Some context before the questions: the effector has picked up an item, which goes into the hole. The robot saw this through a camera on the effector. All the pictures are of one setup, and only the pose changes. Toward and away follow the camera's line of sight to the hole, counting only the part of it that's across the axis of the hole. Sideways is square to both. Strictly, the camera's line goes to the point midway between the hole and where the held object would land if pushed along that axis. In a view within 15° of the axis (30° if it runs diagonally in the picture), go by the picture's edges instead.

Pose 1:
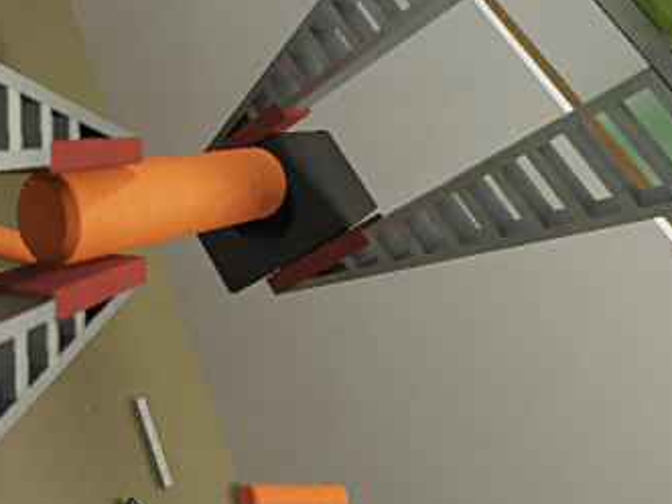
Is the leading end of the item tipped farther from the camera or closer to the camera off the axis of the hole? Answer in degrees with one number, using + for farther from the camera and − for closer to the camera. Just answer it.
-15
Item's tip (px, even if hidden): (258, 182)
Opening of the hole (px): (256, 208)

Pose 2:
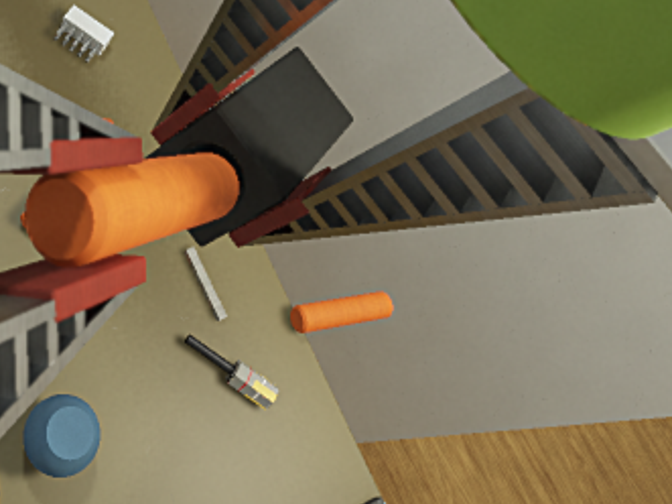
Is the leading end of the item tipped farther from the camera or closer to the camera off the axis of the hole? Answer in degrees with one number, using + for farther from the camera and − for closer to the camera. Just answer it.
18
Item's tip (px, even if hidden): (209, 185)
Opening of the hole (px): (210, 175)

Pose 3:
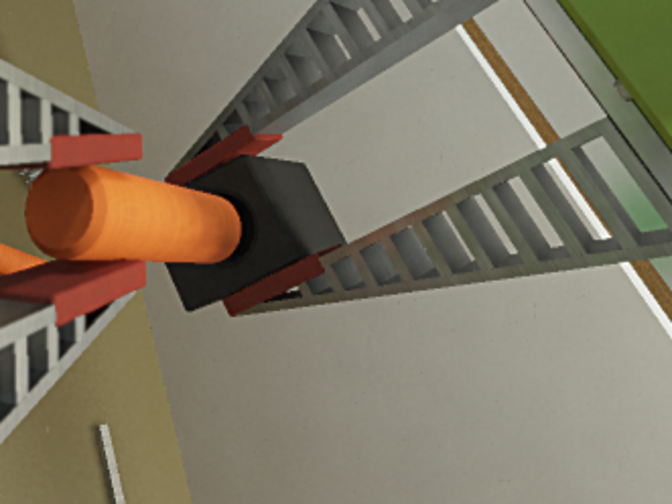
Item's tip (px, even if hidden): (211, 229)
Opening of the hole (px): (219, 228)

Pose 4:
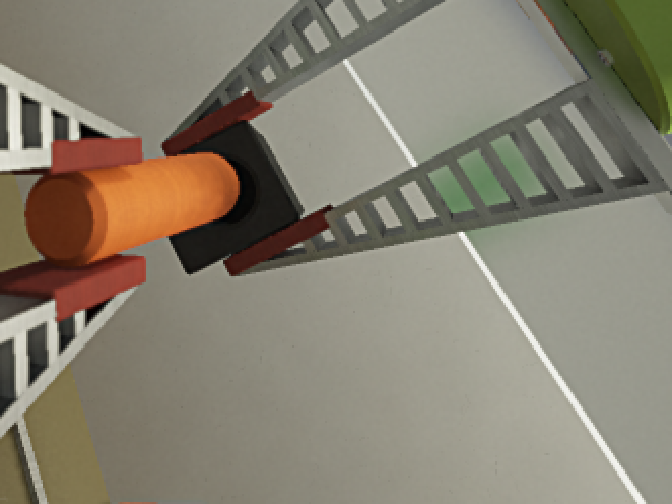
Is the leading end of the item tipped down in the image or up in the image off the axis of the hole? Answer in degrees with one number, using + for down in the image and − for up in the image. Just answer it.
-5
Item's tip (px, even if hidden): (209, 185)
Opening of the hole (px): (221, 191)

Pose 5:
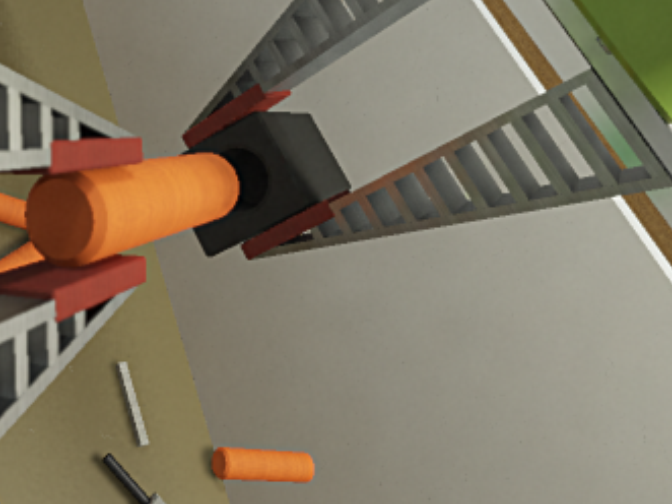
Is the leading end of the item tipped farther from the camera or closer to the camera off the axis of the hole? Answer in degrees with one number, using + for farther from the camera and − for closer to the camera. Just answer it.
0
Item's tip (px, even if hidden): (209, 185)
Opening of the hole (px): (235, 180)

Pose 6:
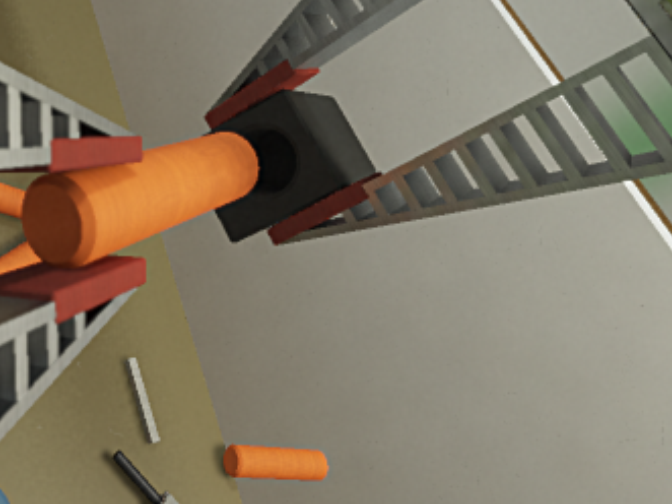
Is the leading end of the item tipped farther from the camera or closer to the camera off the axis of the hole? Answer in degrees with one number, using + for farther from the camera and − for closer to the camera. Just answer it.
-7
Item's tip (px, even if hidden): (229, 164)
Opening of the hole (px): (261, 161)

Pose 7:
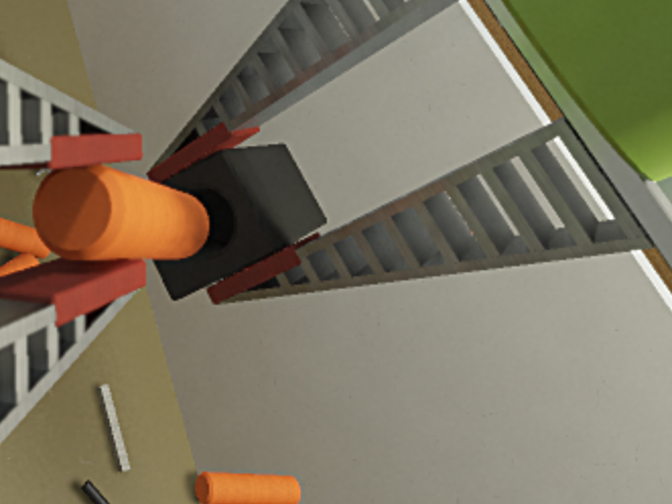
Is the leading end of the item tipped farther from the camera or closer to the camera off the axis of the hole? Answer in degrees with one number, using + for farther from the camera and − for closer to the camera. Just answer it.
12
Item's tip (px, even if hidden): (178, 225)
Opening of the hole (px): (200, 221)

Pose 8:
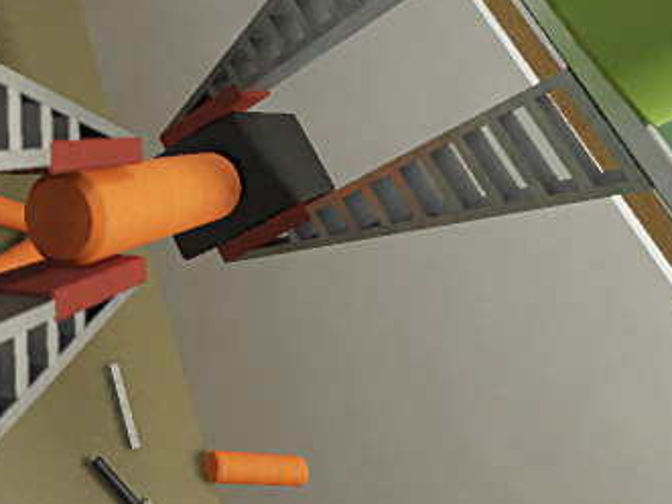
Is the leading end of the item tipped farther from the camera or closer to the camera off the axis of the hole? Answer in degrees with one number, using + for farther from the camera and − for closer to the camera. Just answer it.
0
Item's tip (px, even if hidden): (210, 185)
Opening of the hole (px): (212, 181)
